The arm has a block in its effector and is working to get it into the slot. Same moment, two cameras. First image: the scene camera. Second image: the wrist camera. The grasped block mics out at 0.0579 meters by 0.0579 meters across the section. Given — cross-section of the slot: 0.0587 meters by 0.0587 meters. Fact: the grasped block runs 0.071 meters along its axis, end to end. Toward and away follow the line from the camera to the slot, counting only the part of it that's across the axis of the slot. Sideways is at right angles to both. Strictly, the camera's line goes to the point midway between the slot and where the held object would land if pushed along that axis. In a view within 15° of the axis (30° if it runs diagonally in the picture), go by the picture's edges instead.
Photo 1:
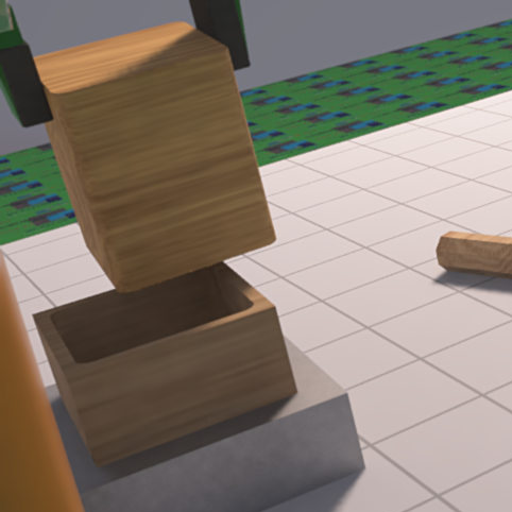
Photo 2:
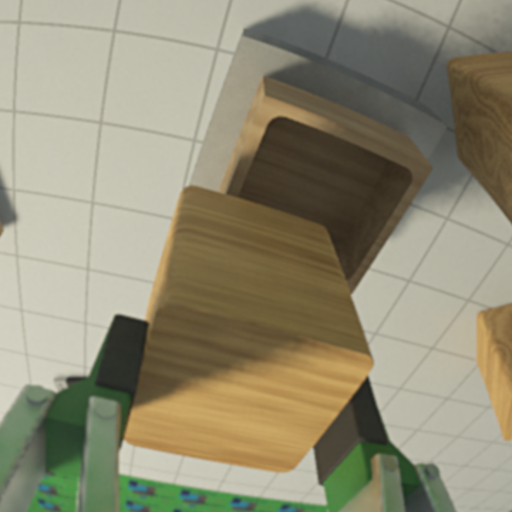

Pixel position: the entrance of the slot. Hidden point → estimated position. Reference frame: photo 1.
(149, 310)
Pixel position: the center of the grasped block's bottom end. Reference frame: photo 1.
(179, 242)
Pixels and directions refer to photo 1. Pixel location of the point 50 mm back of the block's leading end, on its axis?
(141, 113)
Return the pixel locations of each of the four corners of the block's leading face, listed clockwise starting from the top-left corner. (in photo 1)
(83, 243), (230, 196), (280, 241), (120, 296)
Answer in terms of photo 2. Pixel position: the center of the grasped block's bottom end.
(234, 267)
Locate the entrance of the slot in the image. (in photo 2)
(316, 206)
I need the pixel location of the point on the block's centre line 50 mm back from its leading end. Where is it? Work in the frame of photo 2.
(237, 354)
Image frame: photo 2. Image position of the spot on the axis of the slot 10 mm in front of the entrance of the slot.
(319, 219)
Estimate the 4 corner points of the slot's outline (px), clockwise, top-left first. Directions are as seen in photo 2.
(272, 111), (417, 172), (348, 284), (219, 242)
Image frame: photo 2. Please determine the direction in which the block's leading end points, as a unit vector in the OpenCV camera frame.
[0.00, -0.68, 0.73]
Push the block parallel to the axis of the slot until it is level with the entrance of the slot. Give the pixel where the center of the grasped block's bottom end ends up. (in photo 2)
(235, 253)
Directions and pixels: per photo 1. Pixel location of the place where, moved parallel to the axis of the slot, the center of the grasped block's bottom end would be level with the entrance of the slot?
(187, 267)
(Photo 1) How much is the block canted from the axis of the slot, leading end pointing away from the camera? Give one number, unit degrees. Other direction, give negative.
5.3
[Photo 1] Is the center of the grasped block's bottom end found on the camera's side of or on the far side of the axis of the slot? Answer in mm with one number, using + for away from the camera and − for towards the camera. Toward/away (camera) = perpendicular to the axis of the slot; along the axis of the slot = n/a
35.0
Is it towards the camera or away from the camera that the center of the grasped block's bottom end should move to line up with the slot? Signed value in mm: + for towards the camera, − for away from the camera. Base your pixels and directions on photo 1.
35.0
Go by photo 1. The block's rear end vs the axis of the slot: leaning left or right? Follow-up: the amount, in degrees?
Left, 0.7°
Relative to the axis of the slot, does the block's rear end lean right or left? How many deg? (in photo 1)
Left, 0.7°
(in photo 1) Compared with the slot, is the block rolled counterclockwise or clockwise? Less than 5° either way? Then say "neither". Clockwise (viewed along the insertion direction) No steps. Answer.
neither
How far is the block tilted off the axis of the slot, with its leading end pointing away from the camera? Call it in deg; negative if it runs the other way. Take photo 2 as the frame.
4.0
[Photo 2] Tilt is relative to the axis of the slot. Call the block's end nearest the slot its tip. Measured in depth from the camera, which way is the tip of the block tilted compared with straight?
Away from the camera
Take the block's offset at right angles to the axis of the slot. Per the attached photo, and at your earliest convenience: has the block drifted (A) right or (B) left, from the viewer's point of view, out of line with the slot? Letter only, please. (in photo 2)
B
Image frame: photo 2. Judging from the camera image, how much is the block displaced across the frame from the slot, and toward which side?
33.0 mm toward the left
